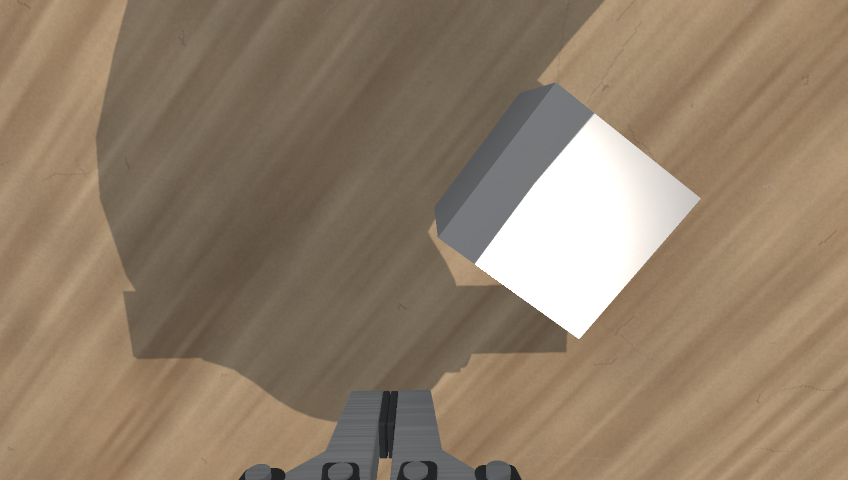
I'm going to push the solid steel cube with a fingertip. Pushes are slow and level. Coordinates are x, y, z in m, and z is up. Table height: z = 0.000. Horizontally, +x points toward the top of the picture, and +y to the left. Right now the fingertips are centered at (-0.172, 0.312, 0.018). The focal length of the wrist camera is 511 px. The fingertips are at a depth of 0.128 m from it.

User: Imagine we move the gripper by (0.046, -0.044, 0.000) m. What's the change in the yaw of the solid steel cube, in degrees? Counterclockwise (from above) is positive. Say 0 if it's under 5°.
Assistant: 37

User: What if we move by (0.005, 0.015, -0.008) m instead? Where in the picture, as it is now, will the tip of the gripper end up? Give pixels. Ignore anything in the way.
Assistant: (334, 371)
